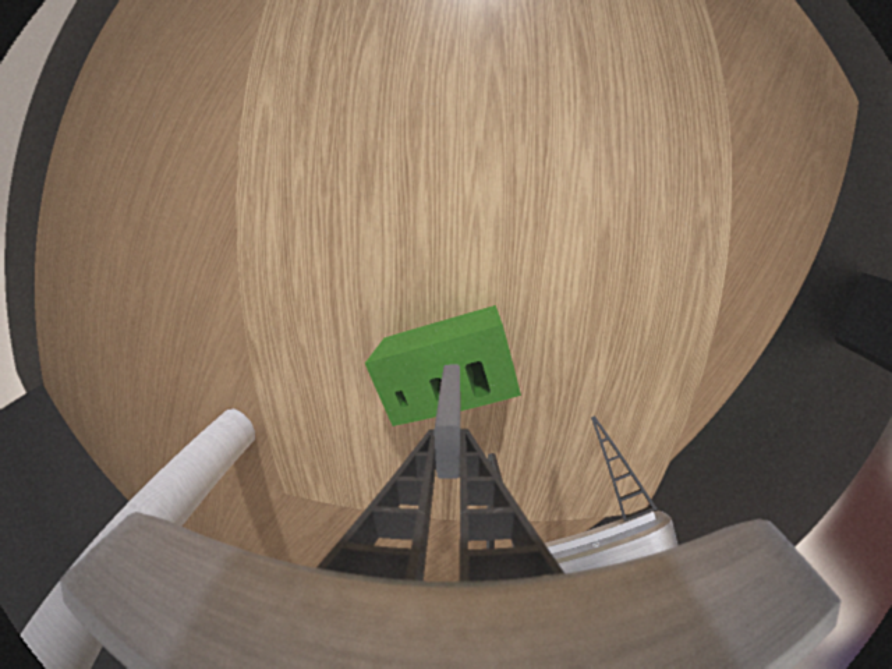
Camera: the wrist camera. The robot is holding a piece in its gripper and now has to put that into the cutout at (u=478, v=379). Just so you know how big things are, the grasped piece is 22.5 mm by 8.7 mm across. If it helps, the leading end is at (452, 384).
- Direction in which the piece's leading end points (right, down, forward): [0.04, -0.21, 0.98]
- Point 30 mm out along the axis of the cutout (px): (479, 403)
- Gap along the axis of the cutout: 30.2 mm
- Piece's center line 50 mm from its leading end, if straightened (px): (446, 439)

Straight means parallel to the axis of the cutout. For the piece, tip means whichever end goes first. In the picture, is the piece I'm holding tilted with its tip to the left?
Yes

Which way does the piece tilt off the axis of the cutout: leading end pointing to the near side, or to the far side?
Far side

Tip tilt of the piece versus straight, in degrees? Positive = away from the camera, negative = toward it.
+6°

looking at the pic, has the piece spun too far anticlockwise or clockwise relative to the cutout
clockwise

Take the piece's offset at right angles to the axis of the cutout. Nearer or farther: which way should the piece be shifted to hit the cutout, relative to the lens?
Farther

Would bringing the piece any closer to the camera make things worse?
Yes
